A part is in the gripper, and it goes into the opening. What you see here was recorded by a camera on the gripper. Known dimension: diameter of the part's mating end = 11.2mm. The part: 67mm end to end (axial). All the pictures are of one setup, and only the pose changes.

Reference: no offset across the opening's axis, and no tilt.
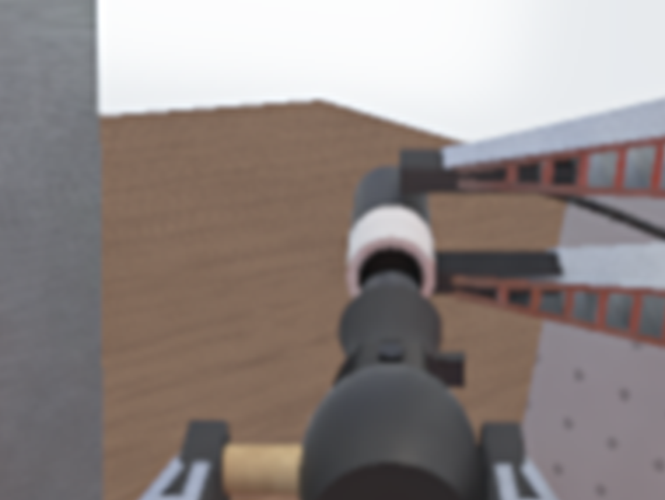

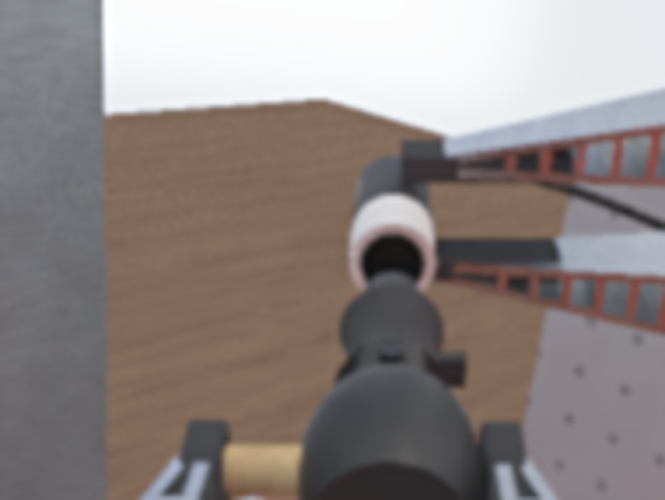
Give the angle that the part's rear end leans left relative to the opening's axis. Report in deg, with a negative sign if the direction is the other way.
0
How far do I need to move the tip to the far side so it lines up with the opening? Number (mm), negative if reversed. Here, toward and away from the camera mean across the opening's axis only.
0.0

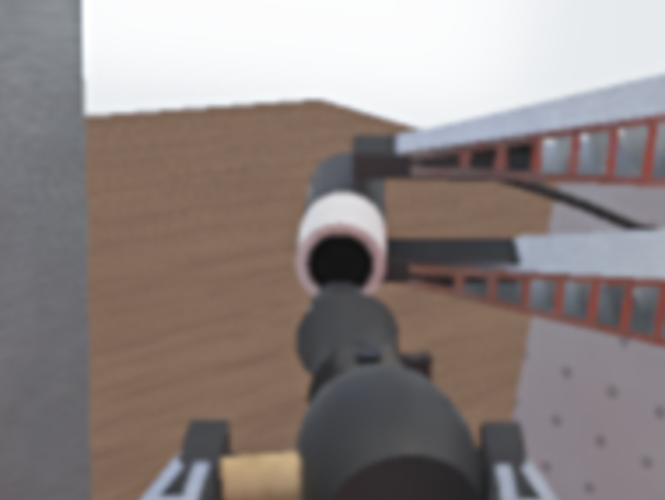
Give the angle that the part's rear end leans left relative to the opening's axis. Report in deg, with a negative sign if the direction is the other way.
-9
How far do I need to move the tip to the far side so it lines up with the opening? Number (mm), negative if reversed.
-4.8

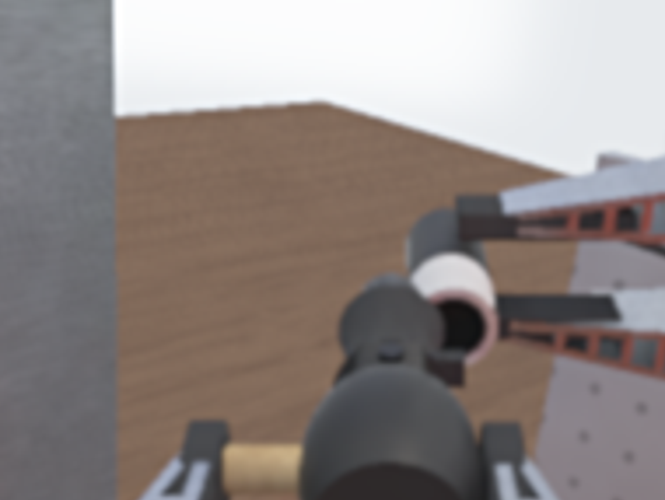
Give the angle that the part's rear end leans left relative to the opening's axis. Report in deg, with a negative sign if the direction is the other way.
0
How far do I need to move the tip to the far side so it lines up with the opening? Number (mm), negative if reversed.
7.0

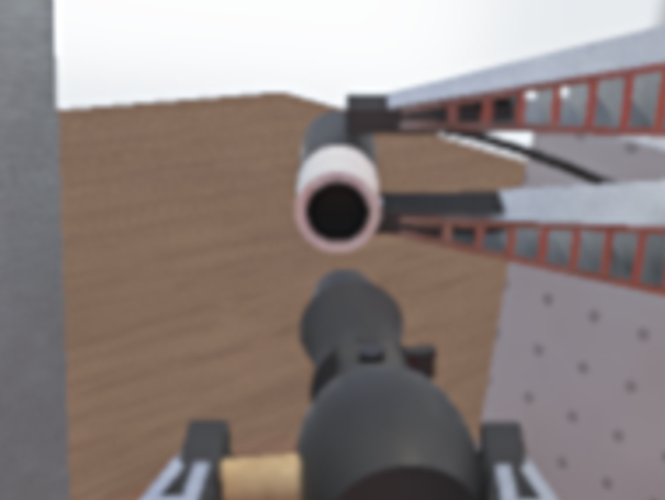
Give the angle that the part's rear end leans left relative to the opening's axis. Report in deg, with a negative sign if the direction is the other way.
-7
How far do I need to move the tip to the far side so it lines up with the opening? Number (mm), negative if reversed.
-5.5

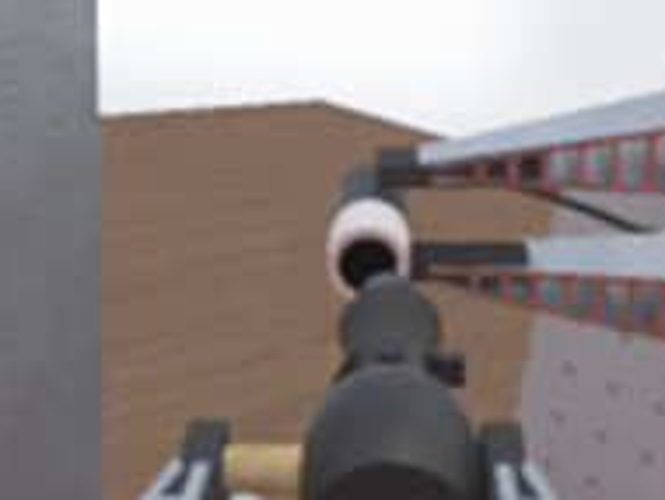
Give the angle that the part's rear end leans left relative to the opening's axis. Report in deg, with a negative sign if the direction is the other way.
0
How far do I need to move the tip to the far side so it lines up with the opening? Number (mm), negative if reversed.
5.3

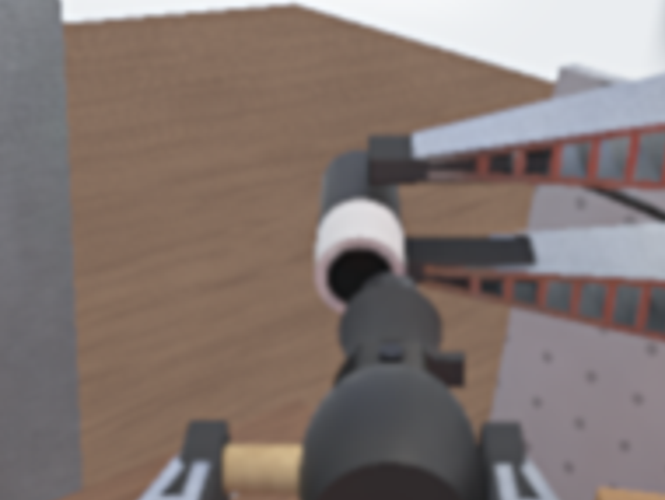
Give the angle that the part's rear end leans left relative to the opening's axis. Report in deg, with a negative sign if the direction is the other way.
1
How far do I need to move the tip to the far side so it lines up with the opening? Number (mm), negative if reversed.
-1.5

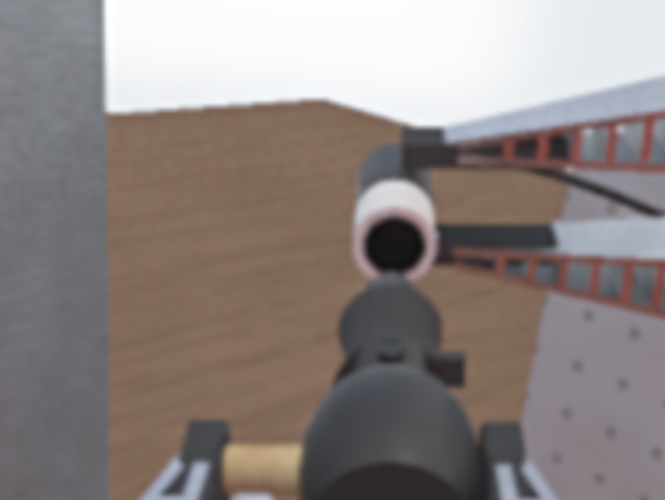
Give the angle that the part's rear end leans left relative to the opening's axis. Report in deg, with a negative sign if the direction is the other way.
0
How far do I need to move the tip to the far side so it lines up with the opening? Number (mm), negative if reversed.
0.0
